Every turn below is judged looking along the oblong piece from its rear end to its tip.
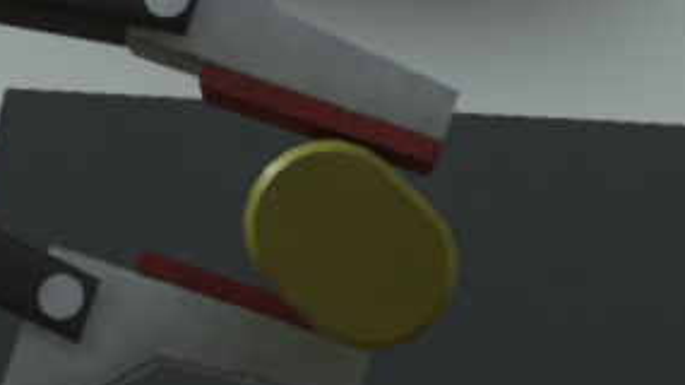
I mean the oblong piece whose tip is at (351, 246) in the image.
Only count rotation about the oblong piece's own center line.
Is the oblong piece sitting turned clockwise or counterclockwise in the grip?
Counterclockwise
